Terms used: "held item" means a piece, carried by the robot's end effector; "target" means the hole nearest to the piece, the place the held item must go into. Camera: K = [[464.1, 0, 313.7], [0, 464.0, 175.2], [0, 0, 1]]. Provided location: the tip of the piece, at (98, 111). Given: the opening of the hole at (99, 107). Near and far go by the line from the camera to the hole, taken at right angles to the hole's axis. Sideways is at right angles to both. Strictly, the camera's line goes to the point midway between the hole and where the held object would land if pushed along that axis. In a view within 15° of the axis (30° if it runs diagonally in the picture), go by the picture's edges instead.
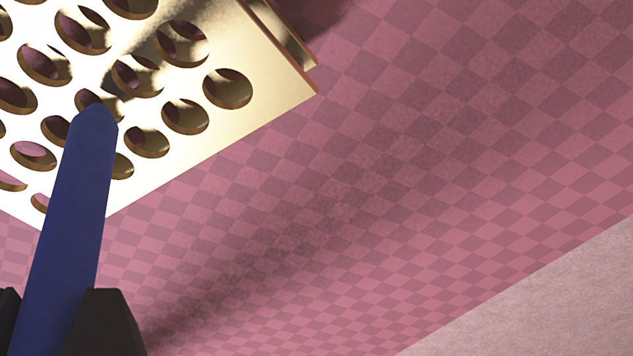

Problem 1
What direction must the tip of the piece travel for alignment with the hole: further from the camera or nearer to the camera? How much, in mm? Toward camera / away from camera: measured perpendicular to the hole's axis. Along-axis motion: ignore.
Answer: 0 mm
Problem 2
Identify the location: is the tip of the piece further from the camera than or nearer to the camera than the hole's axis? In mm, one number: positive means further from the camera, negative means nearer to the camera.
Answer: 0
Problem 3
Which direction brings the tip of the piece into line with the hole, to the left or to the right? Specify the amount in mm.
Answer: 0 mm
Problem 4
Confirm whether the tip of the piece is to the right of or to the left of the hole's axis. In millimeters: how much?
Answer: 0 mm
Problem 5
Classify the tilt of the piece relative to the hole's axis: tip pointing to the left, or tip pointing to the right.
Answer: left
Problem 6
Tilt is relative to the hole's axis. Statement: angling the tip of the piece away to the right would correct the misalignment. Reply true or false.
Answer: true
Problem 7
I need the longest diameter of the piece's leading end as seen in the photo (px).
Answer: 23 px
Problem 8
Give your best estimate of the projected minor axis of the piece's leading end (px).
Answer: 16 px
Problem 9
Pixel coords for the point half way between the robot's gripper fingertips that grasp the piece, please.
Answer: (63, 305)
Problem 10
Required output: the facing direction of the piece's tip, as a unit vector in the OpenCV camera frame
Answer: [-0.18, -0.71, 0.68]
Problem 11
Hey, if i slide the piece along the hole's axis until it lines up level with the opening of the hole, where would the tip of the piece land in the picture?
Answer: (101, 106)
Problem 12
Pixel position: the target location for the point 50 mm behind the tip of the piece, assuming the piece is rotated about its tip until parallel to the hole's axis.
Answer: (42, 222)
